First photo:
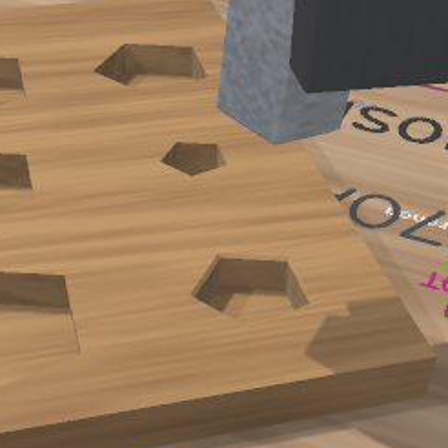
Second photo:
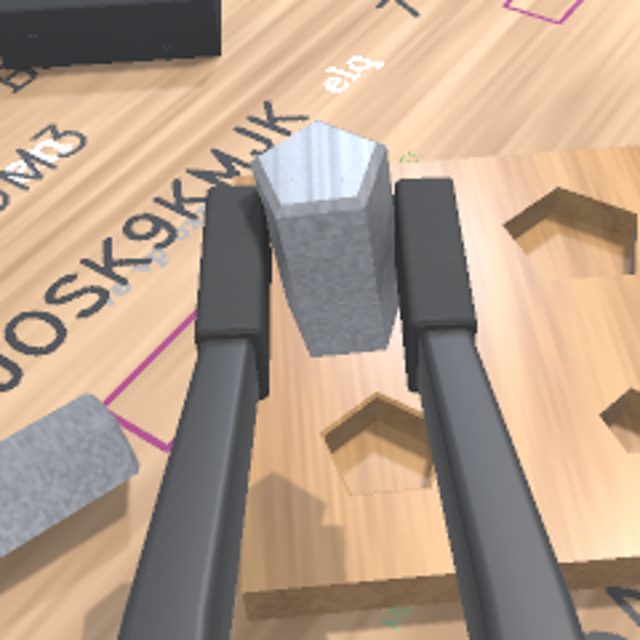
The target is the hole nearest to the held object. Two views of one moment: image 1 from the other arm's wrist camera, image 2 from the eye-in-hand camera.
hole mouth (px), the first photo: (252, 285)
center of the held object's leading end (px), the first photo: (278, 114)
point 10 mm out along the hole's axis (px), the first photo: (255, 242)
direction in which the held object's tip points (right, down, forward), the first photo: [-0.12, 0.59, 0.80]
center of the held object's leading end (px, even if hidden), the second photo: (347, 316)
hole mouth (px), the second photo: (384, 445)
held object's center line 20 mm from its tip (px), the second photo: (331, 233)
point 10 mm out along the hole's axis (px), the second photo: (384, 412)
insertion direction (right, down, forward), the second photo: [0.03, 0.70, 0.71]
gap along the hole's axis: 37.3 mm
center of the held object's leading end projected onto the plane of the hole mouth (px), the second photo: (351, 450)
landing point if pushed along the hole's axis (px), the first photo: (264, 305)
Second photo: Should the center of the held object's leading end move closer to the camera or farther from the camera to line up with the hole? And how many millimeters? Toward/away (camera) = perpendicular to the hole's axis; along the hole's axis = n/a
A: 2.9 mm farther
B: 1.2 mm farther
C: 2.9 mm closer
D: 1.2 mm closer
B
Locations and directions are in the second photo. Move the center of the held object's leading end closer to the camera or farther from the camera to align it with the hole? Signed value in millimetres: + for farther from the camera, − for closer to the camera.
1.2
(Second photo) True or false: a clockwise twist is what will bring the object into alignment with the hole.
False
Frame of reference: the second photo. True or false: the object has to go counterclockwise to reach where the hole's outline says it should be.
True.
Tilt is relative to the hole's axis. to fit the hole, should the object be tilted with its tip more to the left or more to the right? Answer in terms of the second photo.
left
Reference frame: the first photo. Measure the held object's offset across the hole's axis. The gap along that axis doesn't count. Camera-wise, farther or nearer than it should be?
Nearer
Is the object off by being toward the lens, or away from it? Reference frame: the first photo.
Toward the lens, 5.5 mm.
